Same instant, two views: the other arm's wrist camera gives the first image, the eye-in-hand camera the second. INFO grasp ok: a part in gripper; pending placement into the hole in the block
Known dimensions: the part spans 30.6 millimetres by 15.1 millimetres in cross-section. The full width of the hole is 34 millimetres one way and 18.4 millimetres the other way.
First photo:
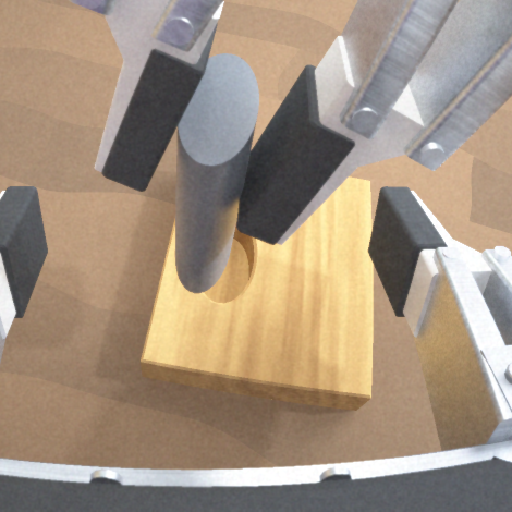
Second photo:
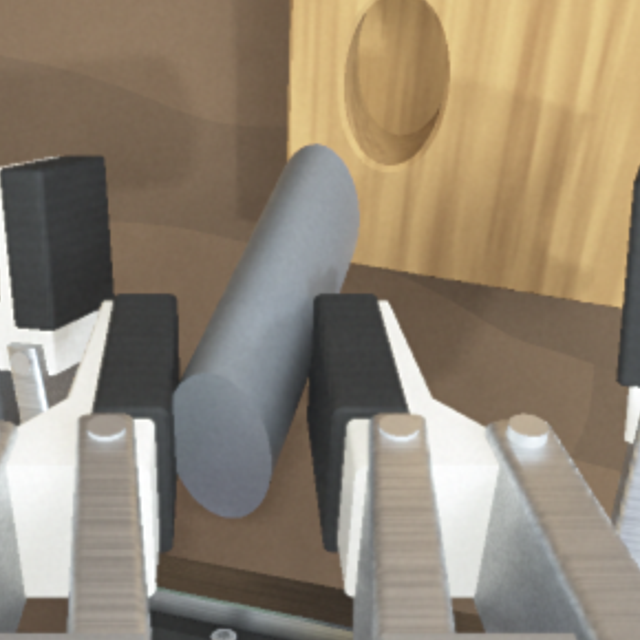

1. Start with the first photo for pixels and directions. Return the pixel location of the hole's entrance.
(226, 256)
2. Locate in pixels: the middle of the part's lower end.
(204, 243)
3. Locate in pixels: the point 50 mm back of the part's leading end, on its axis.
(217, 118)
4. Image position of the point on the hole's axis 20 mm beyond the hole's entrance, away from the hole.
(233, 221)
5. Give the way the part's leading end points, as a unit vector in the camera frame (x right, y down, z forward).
[-0.04, 0.53, 0.85]
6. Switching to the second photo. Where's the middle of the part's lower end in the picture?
(316, 219)
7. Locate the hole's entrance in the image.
(392, 86)
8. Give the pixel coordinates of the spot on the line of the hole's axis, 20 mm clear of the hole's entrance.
(369, 138)
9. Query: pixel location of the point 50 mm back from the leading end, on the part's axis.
(228, 428)
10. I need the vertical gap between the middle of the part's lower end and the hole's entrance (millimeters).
26.2 mm
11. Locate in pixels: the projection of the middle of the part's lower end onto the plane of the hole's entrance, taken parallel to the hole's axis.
(349, 147)
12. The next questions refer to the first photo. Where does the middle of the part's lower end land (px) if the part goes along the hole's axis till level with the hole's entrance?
(198, 288)
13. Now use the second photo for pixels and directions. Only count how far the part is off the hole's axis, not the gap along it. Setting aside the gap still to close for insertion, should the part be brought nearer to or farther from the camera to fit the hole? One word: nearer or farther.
nearer
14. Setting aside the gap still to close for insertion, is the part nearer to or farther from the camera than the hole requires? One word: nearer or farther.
farther
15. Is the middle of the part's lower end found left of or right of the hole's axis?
left
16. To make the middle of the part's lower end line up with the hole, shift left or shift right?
right
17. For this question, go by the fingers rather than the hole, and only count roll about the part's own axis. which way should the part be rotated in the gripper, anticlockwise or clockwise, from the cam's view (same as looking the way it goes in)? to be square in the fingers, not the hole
clockwise
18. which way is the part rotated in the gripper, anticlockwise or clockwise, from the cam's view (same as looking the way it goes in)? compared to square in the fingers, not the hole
anticlockwise
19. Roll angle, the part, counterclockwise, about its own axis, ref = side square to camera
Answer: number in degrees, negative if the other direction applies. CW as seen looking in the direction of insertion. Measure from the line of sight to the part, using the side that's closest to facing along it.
17
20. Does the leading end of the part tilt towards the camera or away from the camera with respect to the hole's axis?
towards
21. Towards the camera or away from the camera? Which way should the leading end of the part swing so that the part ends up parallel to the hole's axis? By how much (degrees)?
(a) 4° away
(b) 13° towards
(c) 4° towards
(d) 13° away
a
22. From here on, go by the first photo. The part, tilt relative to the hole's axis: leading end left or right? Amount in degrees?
0°
